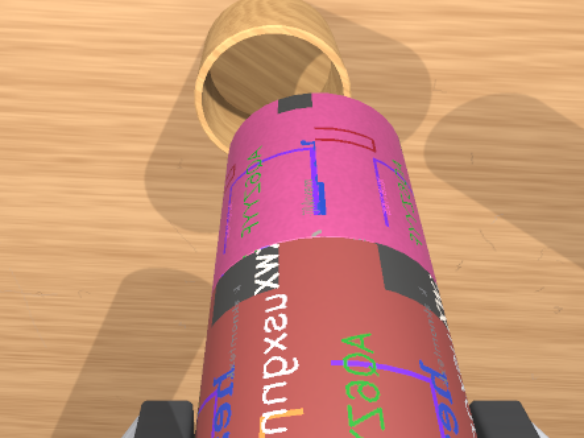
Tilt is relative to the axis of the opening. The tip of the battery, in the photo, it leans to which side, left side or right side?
right
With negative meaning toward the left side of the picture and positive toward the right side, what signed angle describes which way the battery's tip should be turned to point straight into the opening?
-4°
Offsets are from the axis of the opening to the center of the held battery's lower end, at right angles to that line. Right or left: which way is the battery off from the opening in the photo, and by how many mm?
Right, 7.1 mm
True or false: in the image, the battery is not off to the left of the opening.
True
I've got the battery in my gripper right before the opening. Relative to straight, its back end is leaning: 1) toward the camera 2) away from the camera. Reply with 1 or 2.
2
